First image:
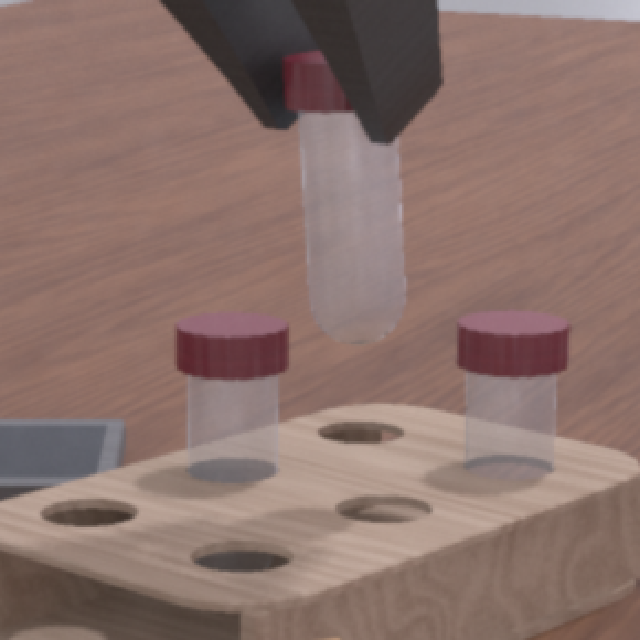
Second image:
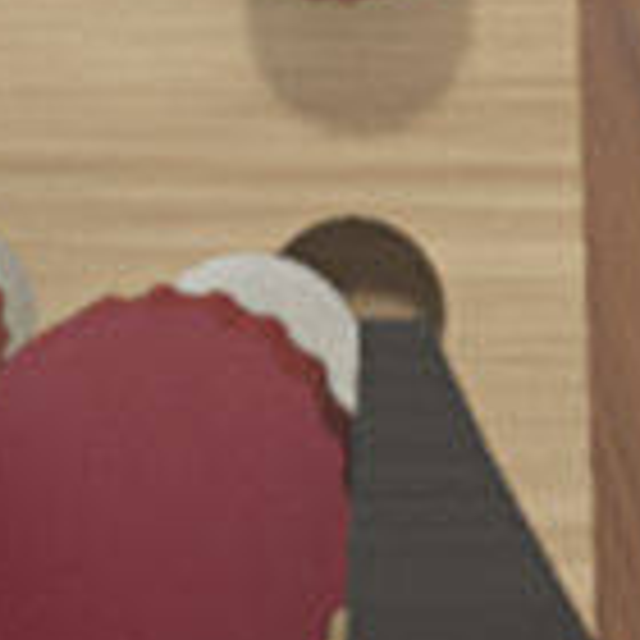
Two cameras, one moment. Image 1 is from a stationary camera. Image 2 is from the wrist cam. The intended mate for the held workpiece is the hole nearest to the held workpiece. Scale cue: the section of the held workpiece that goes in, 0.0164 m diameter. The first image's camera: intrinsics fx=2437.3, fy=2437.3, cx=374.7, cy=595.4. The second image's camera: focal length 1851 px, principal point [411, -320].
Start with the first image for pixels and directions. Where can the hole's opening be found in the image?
[383, 508]

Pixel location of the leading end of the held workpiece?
[359, 343]

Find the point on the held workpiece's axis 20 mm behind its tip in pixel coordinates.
[353, 227]

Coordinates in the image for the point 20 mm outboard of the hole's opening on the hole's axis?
[385, 397]

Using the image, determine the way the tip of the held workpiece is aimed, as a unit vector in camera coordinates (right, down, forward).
[0.05, 0.94, 0.33]

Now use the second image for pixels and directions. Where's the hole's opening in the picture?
[350, 315]

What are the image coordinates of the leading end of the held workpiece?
[261, 358]

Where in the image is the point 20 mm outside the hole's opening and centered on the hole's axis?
[343, 341]

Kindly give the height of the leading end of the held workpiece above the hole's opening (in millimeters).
28.6

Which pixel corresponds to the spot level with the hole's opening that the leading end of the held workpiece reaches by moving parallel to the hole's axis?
[285, 319]

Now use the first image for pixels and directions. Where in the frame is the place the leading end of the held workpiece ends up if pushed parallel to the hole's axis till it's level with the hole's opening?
[358, 502]

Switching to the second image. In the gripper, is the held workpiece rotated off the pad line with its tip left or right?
right

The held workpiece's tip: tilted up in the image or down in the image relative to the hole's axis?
up

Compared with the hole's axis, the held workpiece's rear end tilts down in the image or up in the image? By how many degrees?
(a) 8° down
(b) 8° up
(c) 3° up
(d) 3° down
d

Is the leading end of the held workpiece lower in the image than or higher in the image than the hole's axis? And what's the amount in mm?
0.3 mm lower

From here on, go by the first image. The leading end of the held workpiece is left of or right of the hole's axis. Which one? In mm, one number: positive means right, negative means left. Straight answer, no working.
-4.5

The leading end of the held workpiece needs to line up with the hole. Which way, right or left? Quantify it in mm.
4.5 mm right
